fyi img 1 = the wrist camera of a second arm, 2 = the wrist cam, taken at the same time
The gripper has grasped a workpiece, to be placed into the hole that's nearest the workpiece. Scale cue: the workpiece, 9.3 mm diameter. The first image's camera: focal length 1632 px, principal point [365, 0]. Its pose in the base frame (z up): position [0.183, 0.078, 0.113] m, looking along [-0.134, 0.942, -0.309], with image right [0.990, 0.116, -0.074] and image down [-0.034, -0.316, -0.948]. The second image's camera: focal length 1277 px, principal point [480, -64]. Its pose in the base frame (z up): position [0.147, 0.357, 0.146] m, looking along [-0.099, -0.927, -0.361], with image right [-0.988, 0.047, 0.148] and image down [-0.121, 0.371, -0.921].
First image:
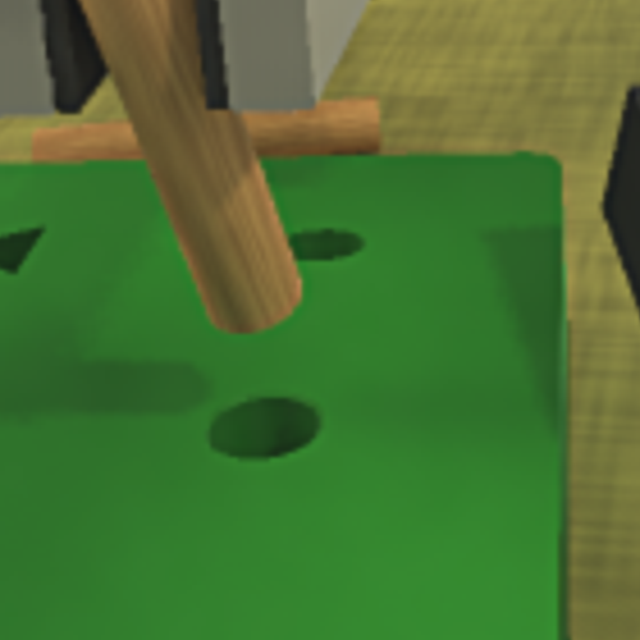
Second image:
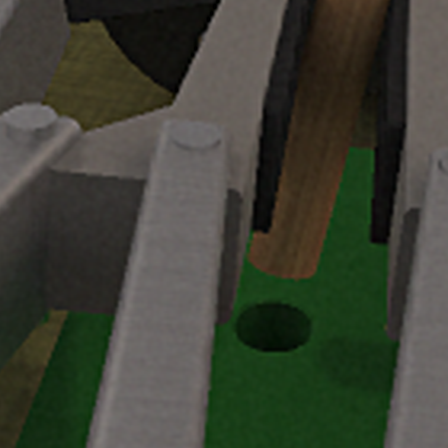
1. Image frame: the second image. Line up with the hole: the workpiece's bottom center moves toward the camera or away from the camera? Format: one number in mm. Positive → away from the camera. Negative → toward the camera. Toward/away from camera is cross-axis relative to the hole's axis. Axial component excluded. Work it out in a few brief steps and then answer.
The second image: bottom at [281, 263], hole at [274, 324]
The first image: bottom at [254, 297], hole at [264, 423]
Let g be the gap along the axis, d the offset away from the second image's camera, and s the offset to the right in the second image
s ≈ 0.1 mm
In the second image it looks 7.8 mm out along the axis: 0.78 g + 0.63 d = 7.8
In the first image it looks 11.5 mm out along the axis: 0.85 g - 0.52 d + 0.11 s = 11.5
Solving: g = 12.0 mm, d = -2.5 mm
Final answer: 2.5
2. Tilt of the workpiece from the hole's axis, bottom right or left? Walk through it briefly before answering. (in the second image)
Bottom at [281, 263]
30 mm back along its center line: [339, 51]
If it were straight, that would be at [303, 66]
The difference has a component of 34.4 px right
At about 7.79 px/mm, that's 34.4 / 7.79 = 4.4 mm
Its upper end leans asin(4.4 / 30) = 8° that way, so its bottom points left
Final answer: left
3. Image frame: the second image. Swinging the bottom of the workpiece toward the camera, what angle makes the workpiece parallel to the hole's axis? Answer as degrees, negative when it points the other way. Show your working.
If it were straight, the workpiece would be seen about 54° from end-on
It's seen about 69° from end-on
Its upper end leans 69 - 54 = 15° away from the camera, so its bottom points toward the camera
Final answer: -15
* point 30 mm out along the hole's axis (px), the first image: [232, 132]
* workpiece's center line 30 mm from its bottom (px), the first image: [157, 42]
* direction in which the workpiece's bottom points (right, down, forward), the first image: [0.24, 0.82, 0.52]
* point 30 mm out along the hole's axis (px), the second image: [294, 138]
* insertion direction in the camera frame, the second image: [-0.15, 0.92, 0.36]
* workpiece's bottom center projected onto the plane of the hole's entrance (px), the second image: [273, 336]
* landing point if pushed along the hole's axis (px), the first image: [266, 409]
